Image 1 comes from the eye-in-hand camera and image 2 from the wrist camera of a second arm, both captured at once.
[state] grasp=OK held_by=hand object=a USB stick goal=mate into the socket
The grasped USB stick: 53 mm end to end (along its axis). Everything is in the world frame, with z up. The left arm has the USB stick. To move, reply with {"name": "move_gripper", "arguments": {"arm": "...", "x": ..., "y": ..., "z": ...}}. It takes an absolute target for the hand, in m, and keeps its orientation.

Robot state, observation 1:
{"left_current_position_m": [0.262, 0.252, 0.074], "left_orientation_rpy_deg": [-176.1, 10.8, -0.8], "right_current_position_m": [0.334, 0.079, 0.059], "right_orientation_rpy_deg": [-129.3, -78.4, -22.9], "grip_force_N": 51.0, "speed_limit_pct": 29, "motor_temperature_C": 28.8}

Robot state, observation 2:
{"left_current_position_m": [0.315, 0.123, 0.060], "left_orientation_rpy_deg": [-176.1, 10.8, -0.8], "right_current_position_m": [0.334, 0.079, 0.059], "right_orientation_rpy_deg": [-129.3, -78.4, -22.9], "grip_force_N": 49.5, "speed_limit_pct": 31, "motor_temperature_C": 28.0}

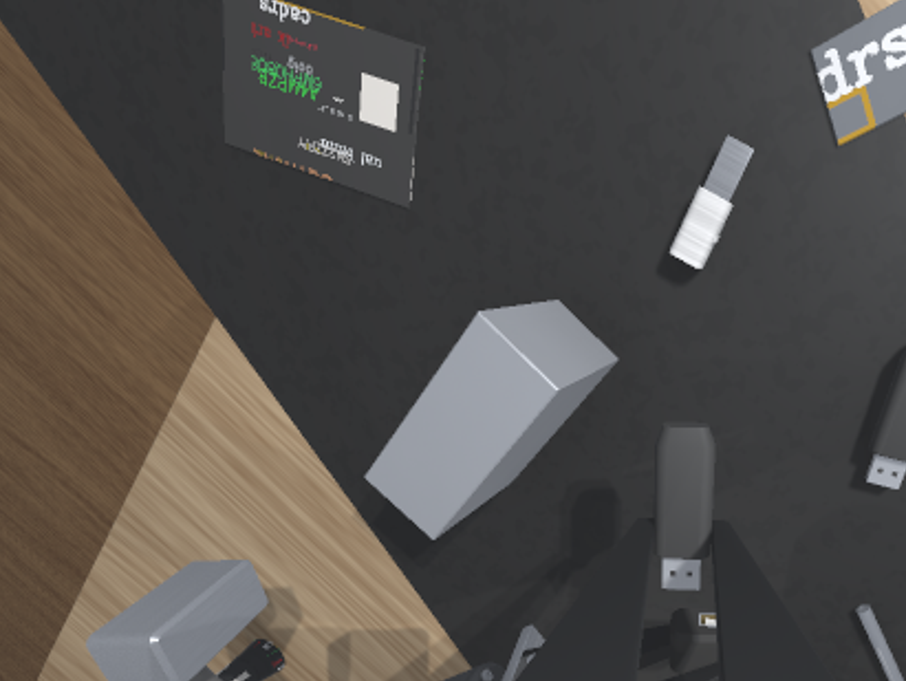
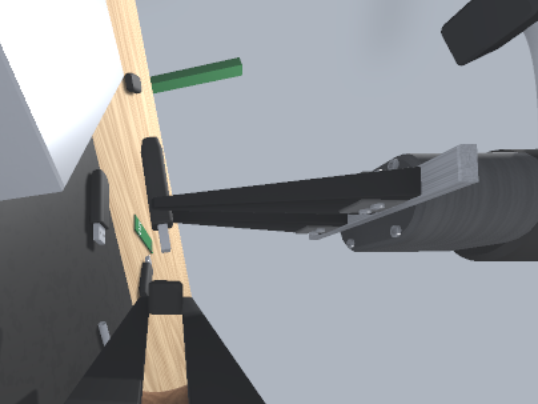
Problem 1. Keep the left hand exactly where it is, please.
{"name": "move_gripper", "arguments": {"arm": "left", "x": 0.315, "y": 0.123, "z": 0.060}}
